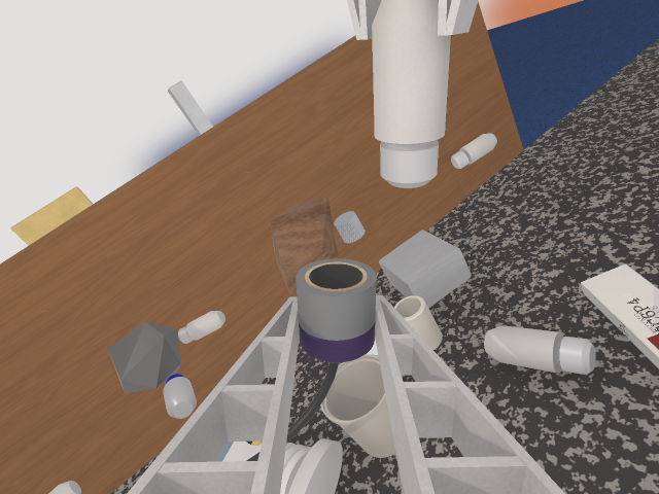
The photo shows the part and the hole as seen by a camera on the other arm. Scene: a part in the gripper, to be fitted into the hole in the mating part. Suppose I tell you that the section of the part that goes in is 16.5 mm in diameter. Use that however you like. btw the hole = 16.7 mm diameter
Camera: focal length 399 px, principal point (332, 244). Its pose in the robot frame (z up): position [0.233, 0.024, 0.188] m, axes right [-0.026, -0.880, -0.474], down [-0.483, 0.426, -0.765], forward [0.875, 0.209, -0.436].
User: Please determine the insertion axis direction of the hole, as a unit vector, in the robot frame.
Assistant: [-0.10, 0.46, -0.88]
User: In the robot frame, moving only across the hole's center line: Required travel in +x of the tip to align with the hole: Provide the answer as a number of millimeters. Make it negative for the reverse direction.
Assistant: -8
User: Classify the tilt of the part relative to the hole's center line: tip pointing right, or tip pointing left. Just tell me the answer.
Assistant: Right
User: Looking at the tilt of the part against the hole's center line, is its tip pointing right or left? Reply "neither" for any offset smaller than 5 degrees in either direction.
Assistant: neither
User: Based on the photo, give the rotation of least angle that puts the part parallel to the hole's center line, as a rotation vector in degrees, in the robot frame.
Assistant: [3, 5, 2]
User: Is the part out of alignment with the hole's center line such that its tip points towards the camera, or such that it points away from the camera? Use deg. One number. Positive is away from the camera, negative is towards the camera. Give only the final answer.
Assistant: 6
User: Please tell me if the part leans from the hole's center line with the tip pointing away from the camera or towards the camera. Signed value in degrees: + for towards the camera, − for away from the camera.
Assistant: -6
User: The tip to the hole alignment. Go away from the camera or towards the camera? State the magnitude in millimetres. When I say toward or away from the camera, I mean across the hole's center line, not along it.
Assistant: 11 mm towards
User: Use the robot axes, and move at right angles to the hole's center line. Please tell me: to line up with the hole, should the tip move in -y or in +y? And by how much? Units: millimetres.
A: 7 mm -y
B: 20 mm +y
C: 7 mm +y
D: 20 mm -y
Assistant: B
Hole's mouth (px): (336, 275)
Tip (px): (408, 181)
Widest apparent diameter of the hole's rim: 54 px
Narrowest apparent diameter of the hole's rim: 25 px
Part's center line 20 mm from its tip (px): (409, 112)
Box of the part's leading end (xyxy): [389, 174, 427, 188]
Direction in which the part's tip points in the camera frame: [0.08, 0.87, 0.49]
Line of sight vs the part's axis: 69 degrees
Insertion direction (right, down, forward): [0.02, 0.92, 0.39]
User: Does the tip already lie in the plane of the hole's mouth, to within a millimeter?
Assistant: No
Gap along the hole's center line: 27 mm
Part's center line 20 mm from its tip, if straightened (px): (412, 111)
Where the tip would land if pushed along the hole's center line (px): (403, 262)
